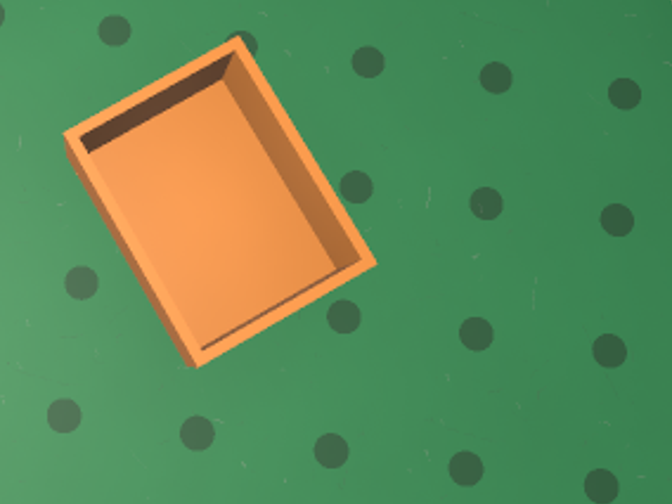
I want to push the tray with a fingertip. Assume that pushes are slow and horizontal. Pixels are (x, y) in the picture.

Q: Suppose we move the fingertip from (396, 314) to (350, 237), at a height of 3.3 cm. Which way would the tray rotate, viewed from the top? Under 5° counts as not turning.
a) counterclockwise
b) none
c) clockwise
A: a
